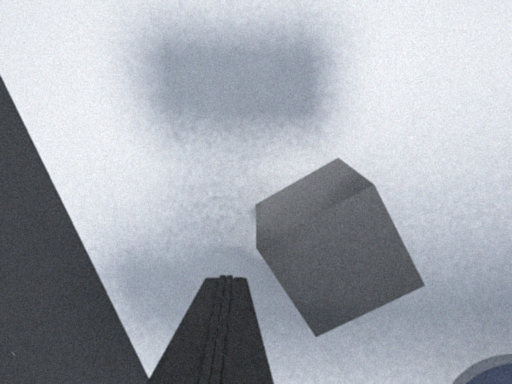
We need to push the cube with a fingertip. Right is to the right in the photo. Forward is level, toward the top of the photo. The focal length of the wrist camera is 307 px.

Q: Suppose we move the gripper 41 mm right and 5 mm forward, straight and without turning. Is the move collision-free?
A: No.

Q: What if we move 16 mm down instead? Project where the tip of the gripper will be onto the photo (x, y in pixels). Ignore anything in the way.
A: (230, 263)
